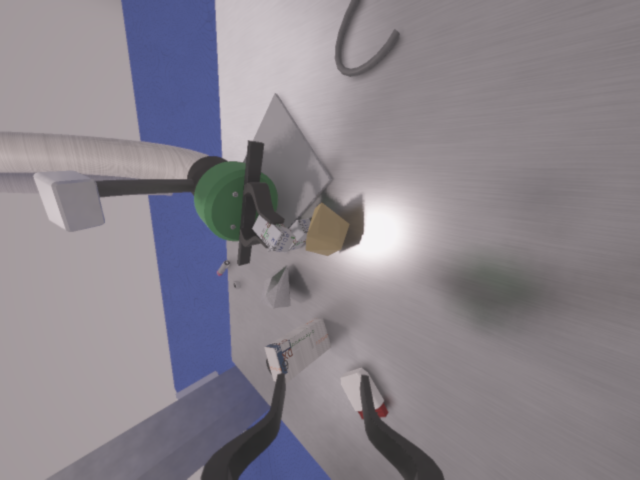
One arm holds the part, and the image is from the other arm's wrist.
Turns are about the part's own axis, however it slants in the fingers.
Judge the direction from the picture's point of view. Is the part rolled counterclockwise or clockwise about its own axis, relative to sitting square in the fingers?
clockwise
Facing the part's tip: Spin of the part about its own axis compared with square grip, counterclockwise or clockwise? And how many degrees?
20 deg clockwise
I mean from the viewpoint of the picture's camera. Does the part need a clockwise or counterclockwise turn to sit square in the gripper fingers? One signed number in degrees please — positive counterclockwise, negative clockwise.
+20
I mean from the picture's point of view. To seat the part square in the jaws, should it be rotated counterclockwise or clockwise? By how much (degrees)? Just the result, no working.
20 deg counterclockwise
